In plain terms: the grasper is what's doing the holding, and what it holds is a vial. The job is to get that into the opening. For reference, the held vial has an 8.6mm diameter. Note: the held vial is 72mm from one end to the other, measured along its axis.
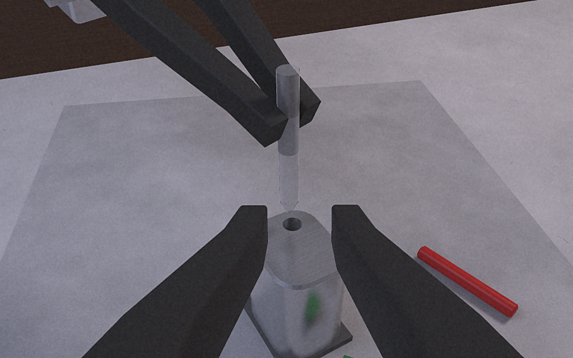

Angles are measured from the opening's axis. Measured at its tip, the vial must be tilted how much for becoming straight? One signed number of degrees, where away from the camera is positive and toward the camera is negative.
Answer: -2.9°
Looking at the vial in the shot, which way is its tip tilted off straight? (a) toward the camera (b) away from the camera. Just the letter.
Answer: b
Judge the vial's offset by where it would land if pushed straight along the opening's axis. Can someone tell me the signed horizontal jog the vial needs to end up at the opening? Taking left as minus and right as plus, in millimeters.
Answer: +1.5 mm
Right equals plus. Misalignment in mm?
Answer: -1.5 mm
